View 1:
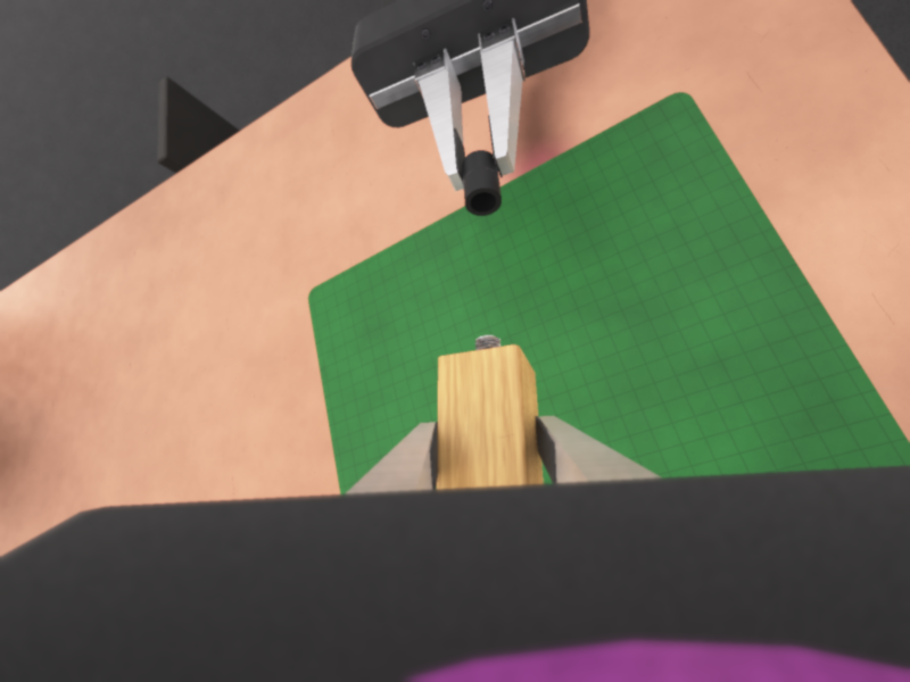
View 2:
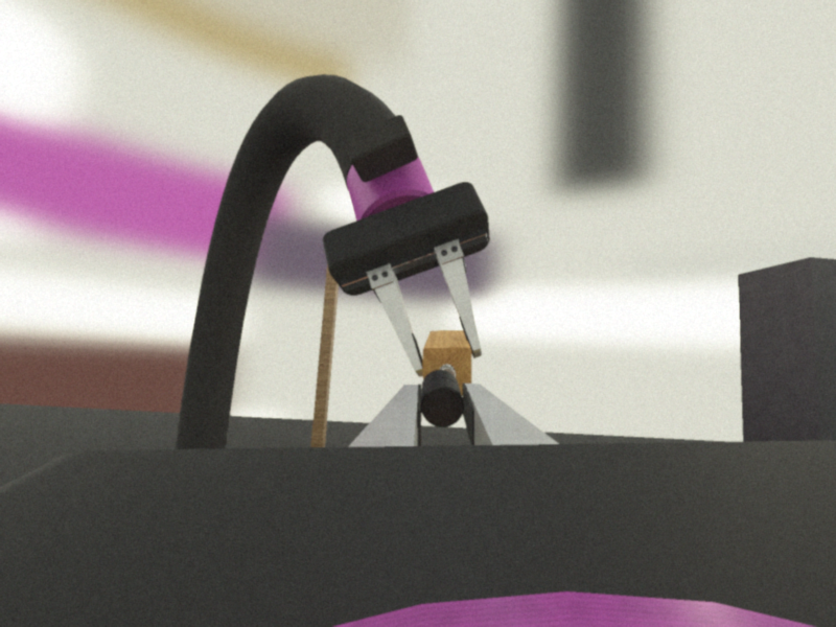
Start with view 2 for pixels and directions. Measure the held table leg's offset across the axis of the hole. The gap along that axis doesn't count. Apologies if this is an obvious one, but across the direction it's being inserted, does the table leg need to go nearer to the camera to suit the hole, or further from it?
nearer
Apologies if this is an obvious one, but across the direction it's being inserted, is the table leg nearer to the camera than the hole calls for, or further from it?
further
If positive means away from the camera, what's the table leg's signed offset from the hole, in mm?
+12 mm
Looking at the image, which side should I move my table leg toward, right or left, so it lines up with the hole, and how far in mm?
Left, 5 mm
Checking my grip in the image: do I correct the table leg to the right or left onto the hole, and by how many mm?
Left, 5 mm
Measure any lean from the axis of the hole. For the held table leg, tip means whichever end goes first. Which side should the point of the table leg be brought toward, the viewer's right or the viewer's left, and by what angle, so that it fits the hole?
The viewer's right, 3.0°
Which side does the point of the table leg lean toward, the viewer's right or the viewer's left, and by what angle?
The viewer's left, 3.0°
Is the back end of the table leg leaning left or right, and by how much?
Right, 3.0°
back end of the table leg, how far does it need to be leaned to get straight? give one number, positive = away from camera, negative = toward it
-1.9°
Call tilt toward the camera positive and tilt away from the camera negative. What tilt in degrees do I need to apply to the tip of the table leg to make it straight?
-1.9°
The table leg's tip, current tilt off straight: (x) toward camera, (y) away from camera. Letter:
x
